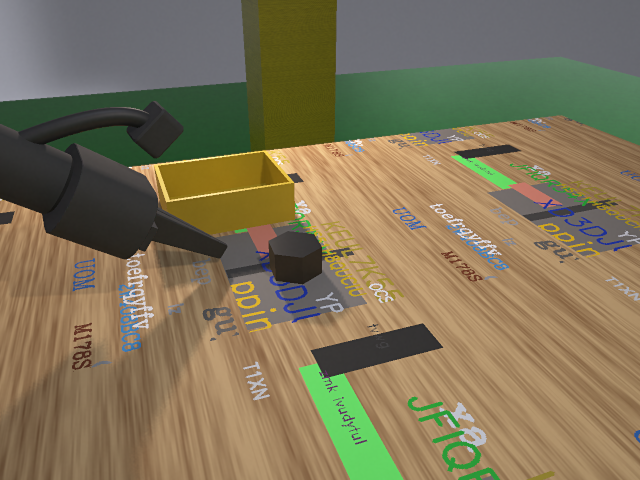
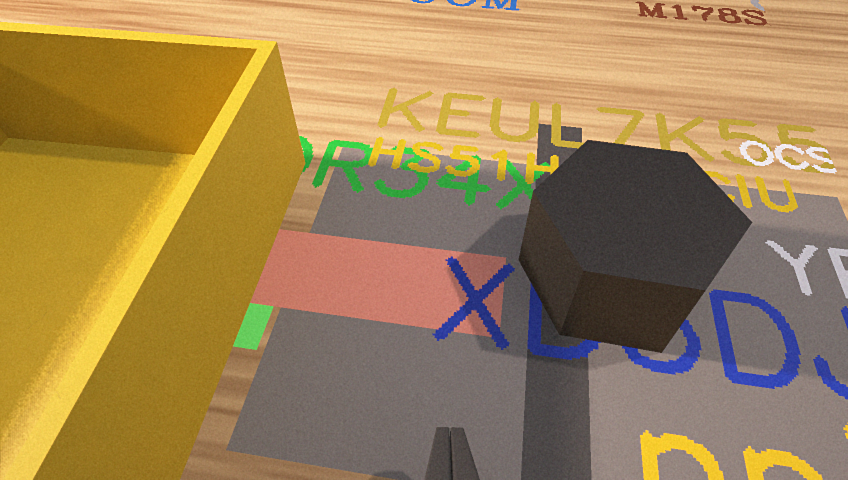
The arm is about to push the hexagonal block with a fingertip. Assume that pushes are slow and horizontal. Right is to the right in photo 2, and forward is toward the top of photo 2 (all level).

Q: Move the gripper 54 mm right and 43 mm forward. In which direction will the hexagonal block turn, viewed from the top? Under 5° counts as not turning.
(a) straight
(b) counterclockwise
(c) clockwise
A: b

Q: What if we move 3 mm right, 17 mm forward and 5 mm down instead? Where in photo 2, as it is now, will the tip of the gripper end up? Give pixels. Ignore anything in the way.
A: (459, 387)

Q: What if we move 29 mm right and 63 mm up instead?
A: (735, 269)
